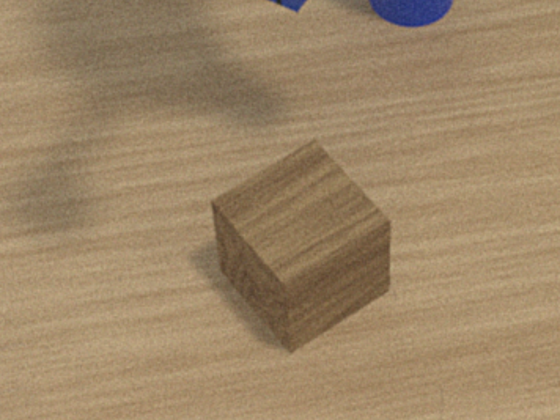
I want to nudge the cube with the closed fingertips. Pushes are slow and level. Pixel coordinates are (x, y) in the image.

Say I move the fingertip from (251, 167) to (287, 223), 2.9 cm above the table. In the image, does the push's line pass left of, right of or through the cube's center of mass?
Through it

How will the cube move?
It slides along with almost no turn.
